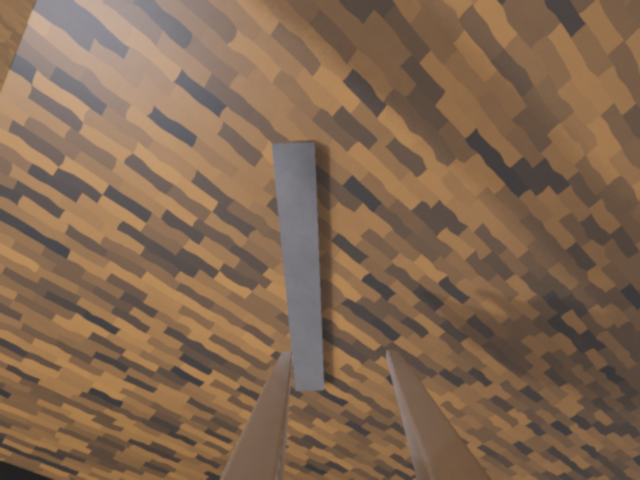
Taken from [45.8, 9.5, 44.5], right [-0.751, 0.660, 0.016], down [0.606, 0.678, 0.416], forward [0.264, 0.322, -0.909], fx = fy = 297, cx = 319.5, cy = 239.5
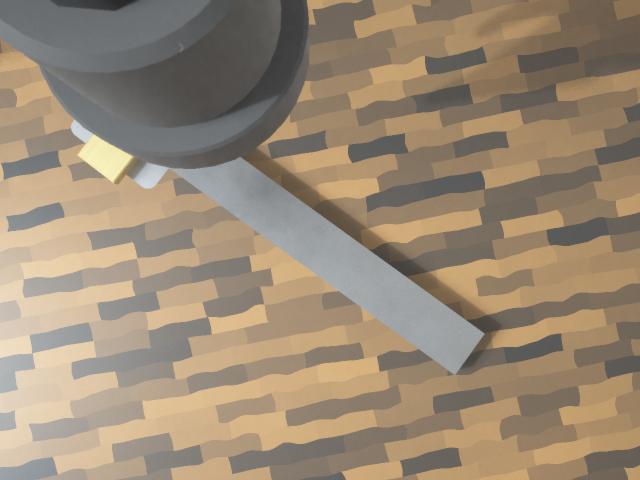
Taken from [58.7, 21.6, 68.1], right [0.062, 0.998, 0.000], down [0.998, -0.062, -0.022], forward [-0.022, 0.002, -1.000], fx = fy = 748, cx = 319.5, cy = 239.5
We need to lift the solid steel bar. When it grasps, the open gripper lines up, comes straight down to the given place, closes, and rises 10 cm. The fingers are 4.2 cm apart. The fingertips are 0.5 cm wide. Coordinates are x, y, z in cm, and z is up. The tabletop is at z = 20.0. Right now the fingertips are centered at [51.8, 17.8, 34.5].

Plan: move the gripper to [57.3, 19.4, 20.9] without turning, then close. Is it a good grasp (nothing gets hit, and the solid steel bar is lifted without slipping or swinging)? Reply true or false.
false

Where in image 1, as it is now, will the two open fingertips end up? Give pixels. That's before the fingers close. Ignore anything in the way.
[270, 281] and [315, 281]
